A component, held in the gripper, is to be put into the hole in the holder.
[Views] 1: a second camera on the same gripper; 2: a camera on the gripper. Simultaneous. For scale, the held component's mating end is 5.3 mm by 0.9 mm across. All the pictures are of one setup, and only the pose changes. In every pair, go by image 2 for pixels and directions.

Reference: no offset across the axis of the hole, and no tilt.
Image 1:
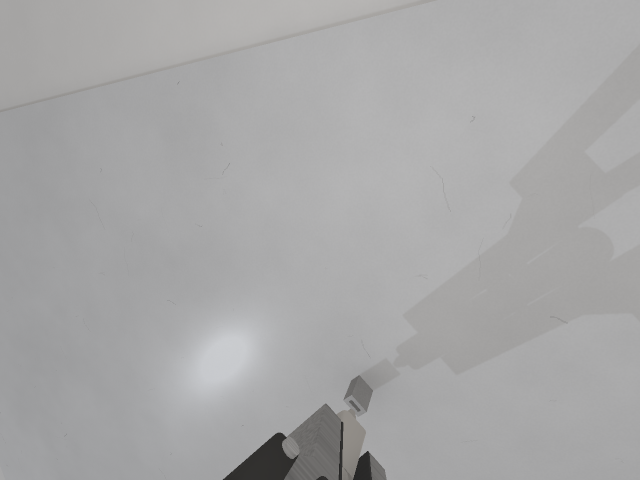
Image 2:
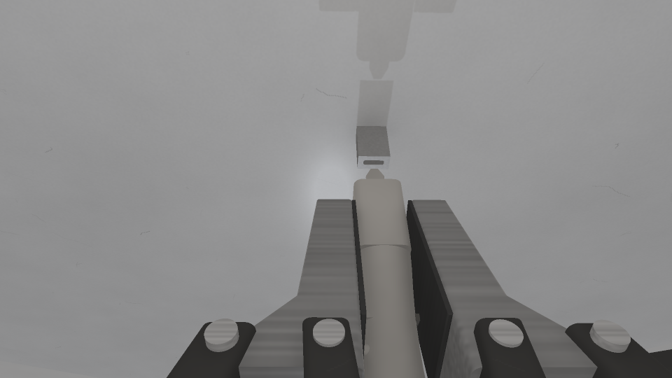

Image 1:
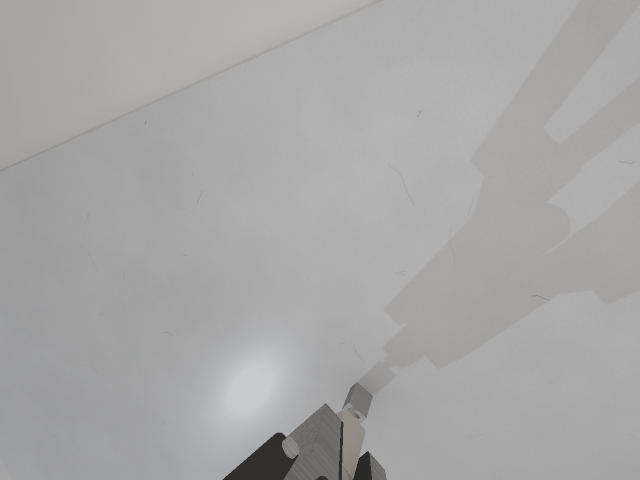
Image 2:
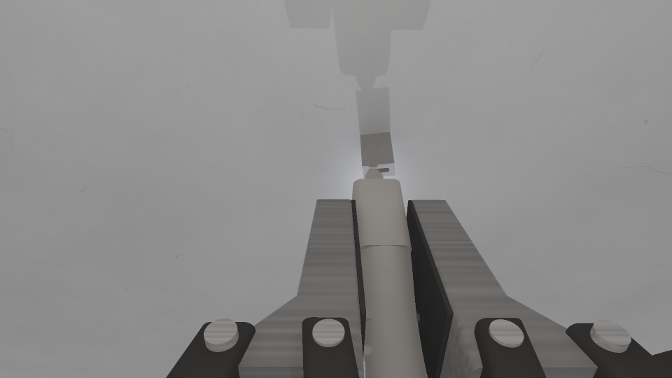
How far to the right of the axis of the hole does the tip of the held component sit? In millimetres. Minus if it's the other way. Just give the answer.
-1.6
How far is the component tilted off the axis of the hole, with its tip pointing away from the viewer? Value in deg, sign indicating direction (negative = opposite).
-1
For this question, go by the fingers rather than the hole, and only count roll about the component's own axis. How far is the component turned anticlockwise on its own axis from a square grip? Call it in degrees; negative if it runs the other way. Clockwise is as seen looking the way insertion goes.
0
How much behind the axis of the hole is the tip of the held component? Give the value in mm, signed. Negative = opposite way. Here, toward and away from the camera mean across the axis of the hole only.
-1.5
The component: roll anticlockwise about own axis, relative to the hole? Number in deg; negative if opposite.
-9
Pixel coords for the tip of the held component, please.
[373, 168]

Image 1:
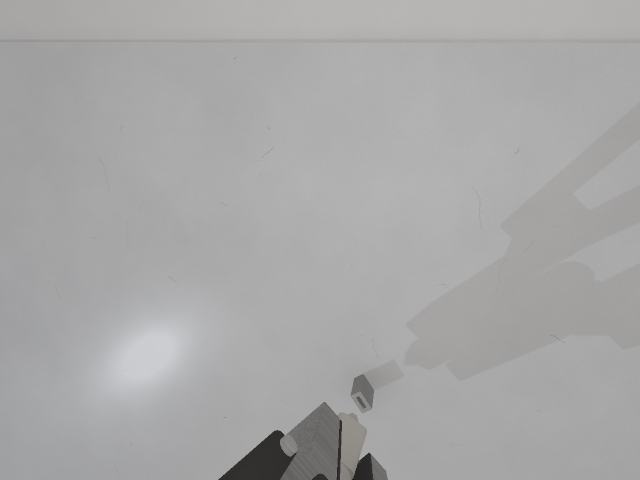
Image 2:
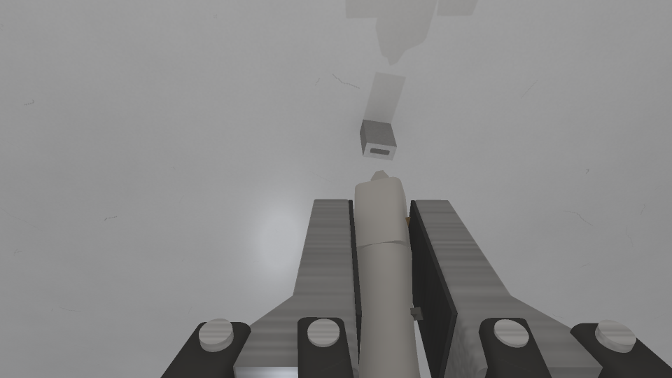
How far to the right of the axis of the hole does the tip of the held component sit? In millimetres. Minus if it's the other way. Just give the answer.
-1.3
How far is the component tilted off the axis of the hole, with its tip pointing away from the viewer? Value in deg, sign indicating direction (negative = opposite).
-5
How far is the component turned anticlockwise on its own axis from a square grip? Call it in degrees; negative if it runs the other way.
19
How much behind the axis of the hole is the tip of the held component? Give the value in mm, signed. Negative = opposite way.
2.0
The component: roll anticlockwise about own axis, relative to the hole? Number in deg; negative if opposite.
29
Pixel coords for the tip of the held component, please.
[379, 171]
